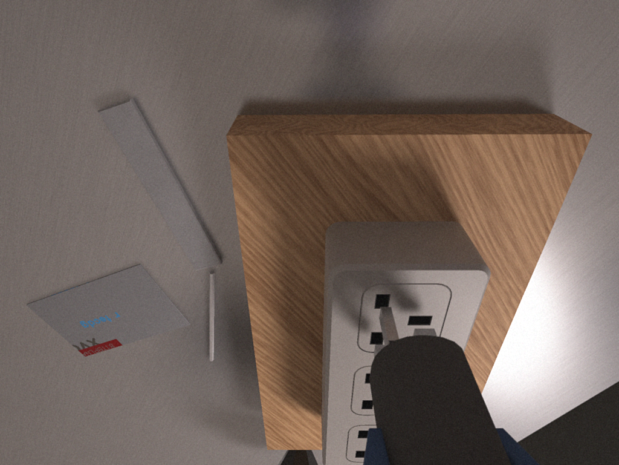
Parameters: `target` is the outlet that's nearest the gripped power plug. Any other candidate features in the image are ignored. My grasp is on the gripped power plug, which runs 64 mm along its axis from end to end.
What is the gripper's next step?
It's lined up and straight, so guide it straight in.

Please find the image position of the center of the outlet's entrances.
(402, 320)

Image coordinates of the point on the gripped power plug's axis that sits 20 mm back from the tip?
(416, 373)

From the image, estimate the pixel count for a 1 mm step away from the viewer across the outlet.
1.6

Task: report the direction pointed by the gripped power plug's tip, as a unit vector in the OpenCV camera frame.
[0.00, -0.55, 0.83]

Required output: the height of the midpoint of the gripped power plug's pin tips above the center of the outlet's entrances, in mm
5.6

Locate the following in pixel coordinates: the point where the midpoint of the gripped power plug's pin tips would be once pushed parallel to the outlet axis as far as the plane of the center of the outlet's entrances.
(402, 320)

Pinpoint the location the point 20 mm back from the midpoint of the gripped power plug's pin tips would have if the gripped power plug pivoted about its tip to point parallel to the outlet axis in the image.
(416, 373)
